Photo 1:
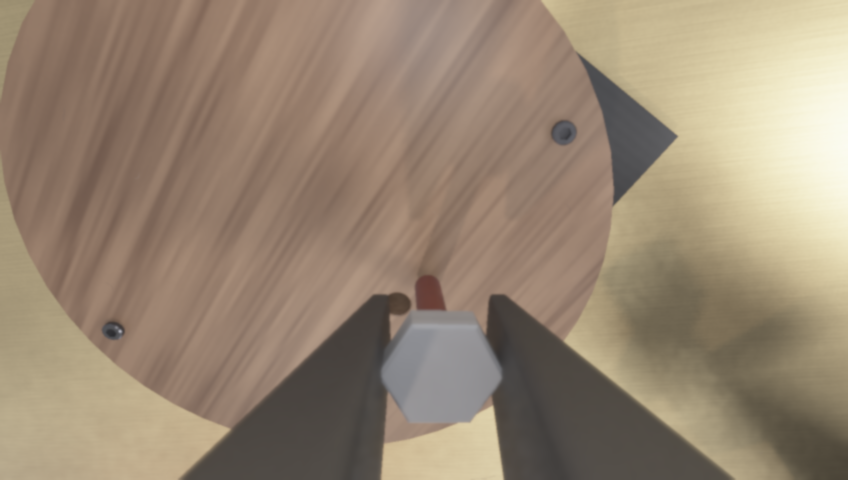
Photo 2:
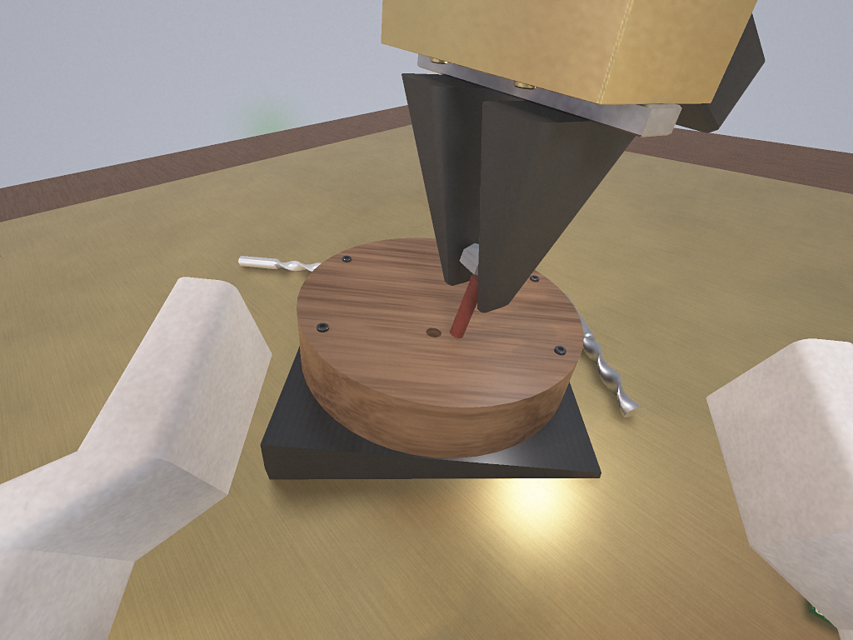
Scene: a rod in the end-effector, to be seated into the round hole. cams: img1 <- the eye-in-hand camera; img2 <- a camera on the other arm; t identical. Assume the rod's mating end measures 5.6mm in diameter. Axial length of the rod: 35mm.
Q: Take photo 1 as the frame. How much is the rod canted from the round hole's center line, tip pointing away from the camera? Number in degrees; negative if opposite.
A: +11
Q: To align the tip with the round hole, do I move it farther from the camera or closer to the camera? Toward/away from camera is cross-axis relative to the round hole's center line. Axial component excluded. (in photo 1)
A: Farther
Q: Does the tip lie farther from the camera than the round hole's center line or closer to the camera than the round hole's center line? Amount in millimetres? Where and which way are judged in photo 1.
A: Closer, 6 mm
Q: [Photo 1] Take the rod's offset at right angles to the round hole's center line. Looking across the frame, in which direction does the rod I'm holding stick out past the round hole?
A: To the right.
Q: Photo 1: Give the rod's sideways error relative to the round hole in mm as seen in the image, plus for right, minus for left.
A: +6 mm
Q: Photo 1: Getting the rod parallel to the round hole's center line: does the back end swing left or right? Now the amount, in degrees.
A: Left, 2°
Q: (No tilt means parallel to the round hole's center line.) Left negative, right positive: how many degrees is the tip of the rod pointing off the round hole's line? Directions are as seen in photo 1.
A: -2°
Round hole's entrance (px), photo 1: x=397, y=304
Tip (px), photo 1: x=427, y=287
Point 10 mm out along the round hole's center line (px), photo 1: x=394, y=332
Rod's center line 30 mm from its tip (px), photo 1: x=439, y=359
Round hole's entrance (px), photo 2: x=433, y=332
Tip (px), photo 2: x=456, y=333
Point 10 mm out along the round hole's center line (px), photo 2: x=436, y=311
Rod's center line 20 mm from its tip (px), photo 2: x=474, y=290
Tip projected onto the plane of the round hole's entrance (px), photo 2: x=455, y=337
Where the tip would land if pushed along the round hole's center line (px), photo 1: x=427, y=282
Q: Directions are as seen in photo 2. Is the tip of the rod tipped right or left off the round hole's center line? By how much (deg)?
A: Left, 10°
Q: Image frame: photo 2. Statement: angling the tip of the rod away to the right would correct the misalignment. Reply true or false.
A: true
